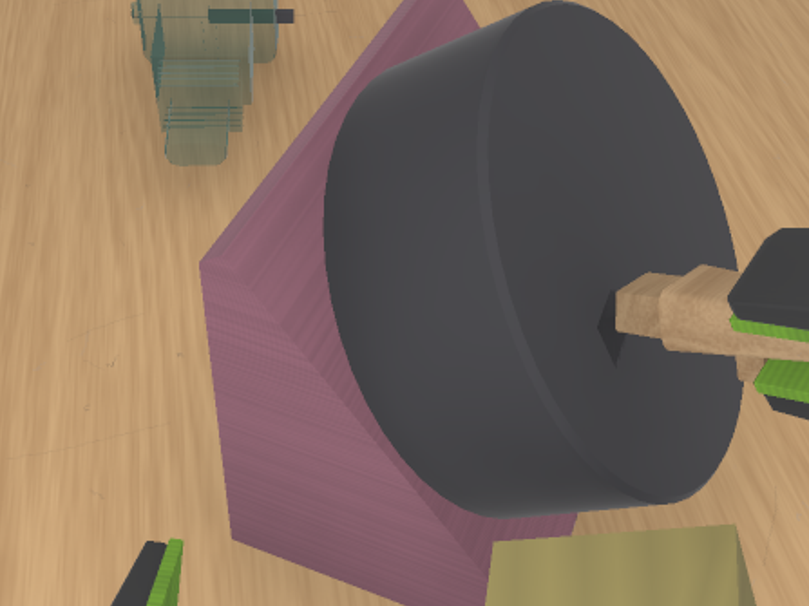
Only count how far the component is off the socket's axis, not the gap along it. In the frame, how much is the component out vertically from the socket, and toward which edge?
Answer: 3 mm, toward the top edge

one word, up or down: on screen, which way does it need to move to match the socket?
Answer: down

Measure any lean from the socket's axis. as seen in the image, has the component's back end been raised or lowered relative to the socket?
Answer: it's been lowered.

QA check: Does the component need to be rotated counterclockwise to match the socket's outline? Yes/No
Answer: Yes

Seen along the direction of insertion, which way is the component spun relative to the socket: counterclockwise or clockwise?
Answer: It's spun clockwise.

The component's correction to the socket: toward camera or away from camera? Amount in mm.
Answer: Away from camera, 1 mm.

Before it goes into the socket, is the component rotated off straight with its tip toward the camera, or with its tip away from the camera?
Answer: It's rotated with its tip away from the camera.
